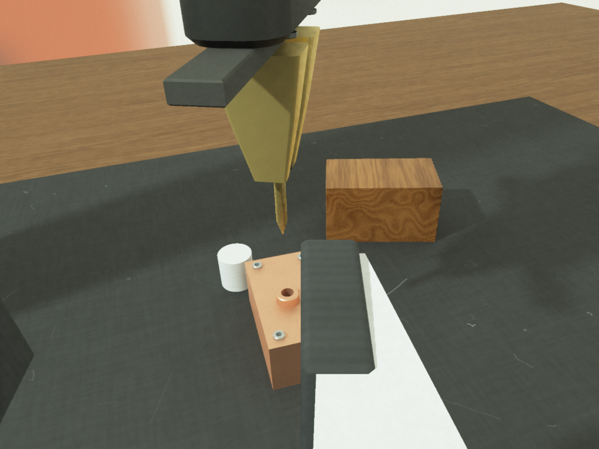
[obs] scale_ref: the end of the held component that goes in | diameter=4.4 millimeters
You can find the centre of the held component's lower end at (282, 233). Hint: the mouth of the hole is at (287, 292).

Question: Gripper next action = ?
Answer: It's lined up and straight, so slide it straight in.
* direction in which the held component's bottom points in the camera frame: [0.03, 0.83, 0.56]
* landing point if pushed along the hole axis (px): (286, 292)
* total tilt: 0°
